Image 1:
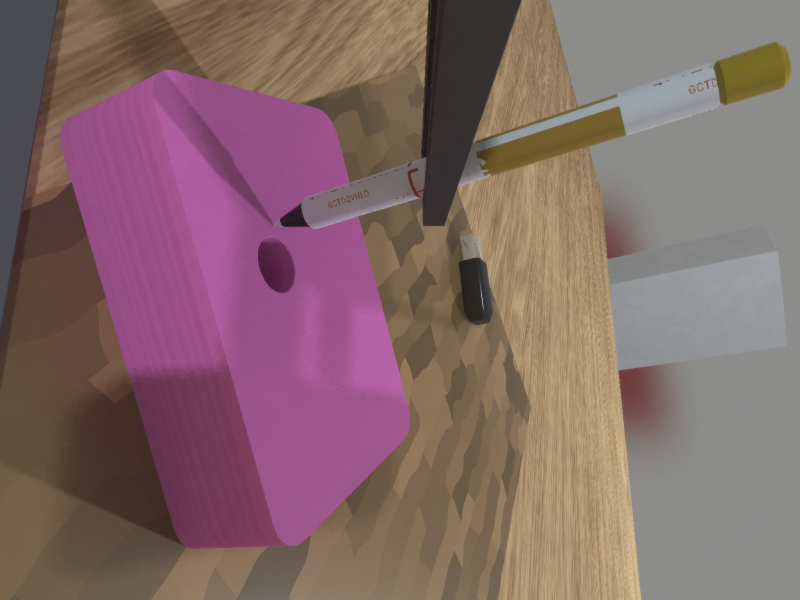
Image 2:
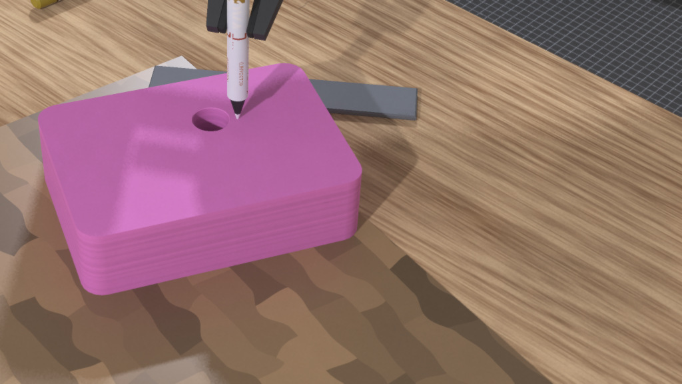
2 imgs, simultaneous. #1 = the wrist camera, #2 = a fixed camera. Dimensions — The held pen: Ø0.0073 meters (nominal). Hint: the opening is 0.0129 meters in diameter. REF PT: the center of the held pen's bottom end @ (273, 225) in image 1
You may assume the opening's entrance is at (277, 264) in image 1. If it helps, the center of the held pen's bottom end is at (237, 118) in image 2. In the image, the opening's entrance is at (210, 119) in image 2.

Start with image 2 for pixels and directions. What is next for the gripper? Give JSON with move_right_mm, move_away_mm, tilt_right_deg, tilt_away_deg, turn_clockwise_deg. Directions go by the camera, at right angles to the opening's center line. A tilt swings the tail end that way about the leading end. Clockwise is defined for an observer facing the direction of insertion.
{"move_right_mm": -9.3, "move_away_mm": -0.3, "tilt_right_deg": 0, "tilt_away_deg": 0, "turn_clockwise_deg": 0}
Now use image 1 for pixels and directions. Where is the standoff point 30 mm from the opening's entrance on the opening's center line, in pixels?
(395, 231)
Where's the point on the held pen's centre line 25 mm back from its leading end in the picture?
(369, 194)
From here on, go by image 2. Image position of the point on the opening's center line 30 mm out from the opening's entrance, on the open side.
(210, 48)
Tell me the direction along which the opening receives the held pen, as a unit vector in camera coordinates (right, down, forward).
[-0.05, 0.75, 0.66]
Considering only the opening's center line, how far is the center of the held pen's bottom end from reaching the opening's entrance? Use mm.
0 mm
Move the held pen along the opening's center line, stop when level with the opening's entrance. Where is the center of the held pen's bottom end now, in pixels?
(237, 118)
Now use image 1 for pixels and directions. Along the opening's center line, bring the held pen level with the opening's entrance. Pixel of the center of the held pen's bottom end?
(273, 225)
